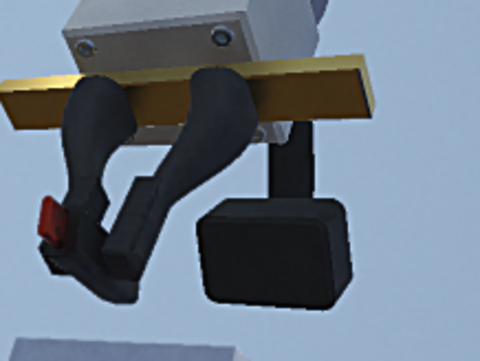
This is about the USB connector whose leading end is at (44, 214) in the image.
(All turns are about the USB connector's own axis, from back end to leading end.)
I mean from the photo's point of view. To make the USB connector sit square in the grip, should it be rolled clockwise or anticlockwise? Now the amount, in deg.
Clockwise, 6 degrees
